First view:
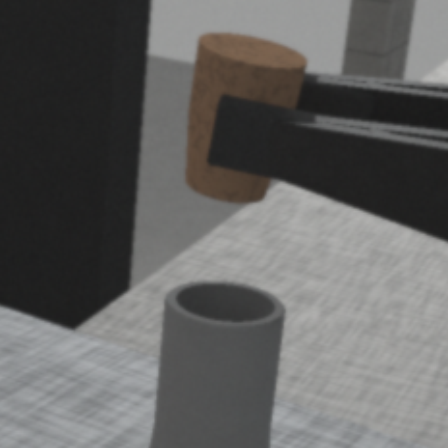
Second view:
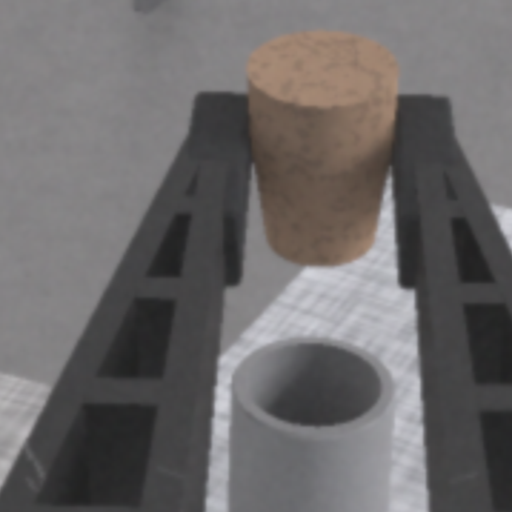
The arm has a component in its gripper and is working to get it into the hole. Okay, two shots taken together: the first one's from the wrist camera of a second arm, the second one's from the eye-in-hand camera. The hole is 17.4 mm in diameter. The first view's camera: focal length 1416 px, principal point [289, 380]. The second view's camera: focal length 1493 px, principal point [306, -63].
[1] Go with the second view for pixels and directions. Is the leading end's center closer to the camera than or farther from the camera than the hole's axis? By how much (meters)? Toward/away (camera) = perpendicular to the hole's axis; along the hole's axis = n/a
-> 0.0021 m farther

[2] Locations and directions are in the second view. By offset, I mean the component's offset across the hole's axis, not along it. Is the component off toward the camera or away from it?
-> away

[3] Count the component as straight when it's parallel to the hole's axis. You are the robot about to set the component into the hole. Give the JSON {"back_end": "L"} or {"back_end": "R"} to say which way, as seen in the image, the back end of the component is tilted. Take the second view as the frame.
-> {"back_end": "L"}

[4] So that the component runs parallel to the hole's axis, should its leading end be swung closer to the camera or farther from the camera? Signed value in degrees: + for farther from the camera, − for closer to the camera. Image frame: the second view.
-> -5
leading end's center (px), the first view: [225, 187]
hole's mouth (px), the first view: [225, 302]
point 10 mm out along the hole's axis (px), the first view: [231, 248]
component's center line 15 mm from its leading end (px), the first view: [242, 102]
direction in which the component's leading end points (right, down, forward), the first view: [-0.21, 0.87, 0.44]
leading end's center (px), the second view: [320, 233]
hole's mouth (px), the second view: [313, 383]
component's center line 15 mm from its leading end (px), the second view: [321, 130]
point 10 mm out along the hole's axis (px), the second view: [317, 316]
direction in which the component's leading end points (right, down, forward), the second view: [-0.01, 0.91, 0.42]
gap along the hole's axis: 0.0206 m
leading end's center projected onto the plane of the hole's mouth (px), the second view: [313, 373]
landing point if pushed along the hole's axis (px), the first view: [213, 300]
